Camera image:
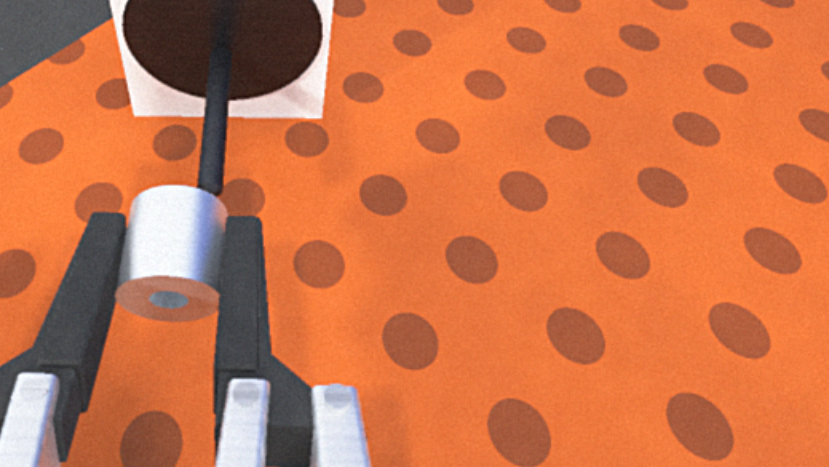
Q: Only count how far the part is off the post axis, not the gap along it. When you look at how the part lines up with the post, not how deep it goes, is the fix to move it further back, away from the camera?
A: Yes
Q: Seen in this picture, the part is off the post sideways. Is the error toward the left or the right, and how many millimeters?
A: Toward the left, 7.4 mm
